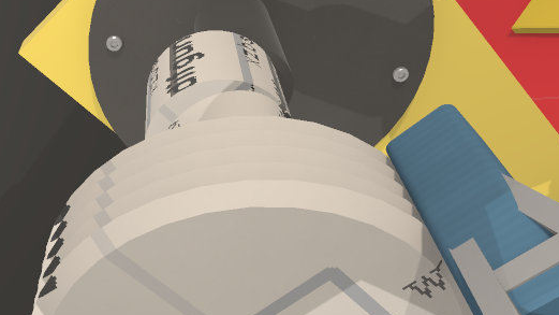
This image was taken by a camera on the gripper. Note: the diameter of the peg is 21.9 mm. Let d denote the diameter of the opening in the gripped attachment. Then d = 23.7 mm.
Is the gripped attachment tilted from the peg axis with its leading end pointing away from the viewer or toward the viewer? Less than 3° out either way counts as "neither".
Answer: neither
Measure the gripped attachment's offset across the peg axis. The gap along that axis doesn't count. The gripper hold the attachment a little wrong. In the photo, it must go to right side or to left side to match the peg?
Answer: Right side
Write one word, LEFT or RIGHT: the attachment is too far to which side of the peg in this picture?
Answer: LEFT
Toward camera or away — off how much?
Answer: 6.8 mm toward the camera.
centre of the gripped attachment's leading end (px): (212, 91)
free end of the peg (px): (249, 93)
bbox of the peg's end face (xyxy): [211, 59, 286, 125]
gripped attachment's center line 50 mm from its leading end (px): (232, 237)
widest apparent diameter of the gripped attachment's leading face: 131 px
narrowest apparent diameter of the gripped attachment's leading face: 115 px
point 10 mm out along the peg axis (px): (254, 114)
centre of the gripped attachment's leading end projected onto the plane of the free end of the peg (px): (209, 76)
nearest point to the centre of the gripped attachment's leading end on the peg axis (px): (253, 109)
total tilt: 1°
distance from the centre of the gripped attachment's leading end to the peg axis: 10.7 mm
